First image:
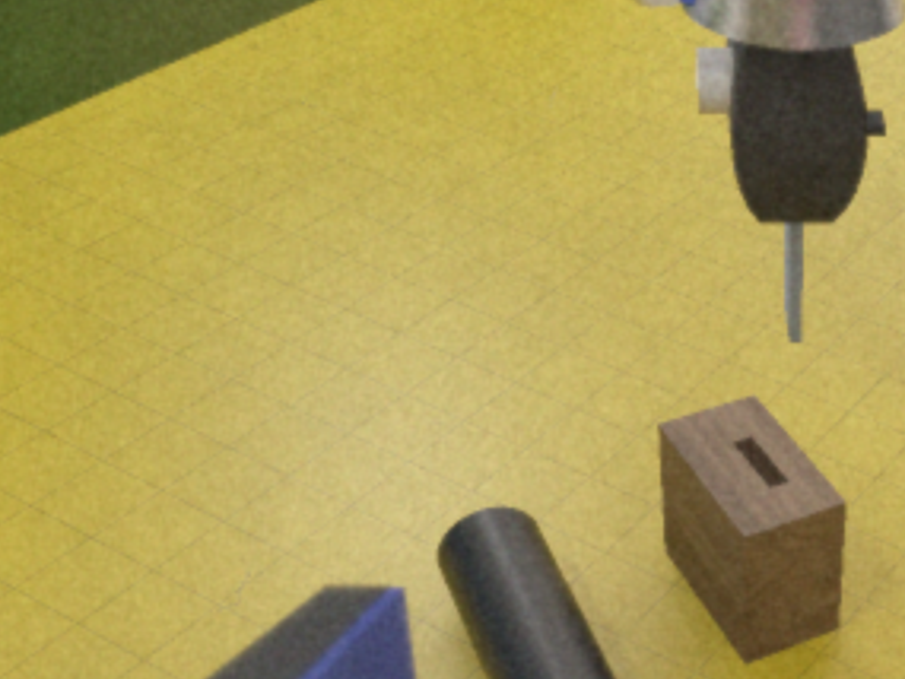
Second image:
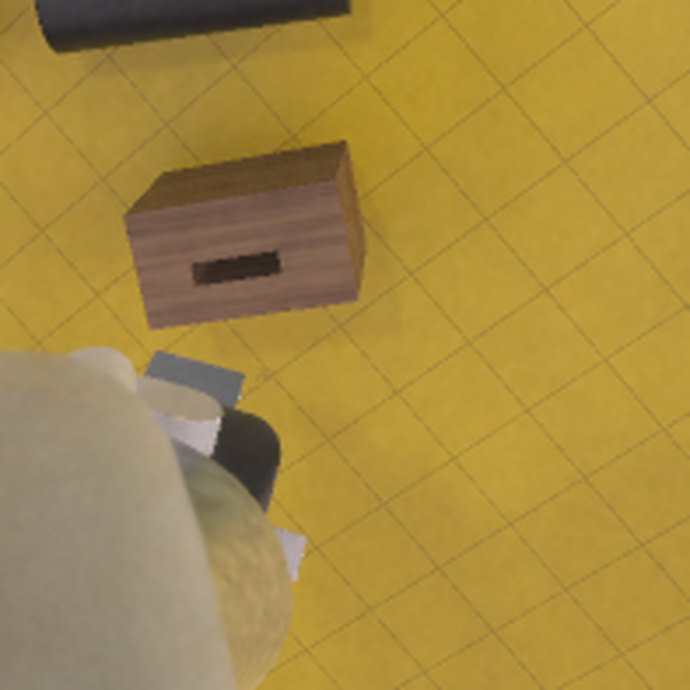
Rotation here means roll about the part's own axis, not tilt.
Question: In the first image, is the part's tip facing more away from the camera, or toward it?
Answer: away
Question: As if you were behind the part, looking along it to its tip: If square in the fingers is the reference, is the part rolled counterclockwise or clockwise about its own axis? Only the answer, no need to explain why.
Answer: clockwise
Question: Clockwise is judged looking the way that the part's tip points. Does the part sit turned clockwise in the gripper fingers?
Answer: yes
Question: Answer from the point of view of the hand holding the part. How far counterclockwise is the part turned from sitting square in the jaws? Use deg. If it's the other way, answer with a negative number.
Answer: -16.0
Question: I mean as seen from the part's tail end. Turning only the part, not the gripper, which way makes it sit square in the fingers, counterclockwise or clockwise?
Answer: counterclockwise
